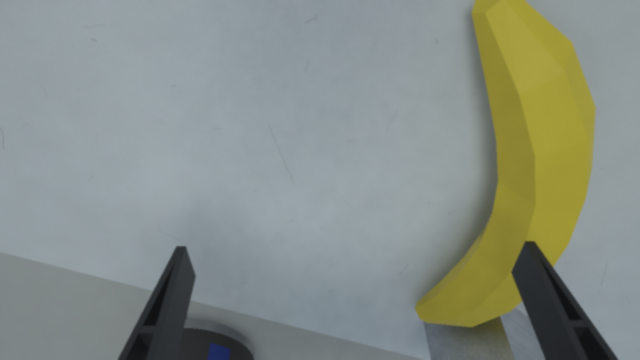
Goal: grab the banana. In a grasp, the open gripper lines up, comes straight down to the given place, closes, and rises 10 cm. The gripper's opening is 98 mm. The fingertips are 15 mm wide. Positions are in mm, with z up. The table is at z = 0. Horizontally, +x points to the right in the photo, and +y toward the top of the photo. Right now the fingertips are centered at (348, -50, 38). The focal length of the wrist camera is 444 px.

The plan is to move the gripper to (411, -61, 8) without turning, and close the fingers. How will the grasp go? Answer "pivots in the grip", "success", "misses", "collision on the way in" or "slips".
success

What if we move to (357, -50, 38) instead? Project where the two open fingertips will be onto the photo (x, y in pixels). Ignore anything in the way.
(222, 261) and (548, 256)
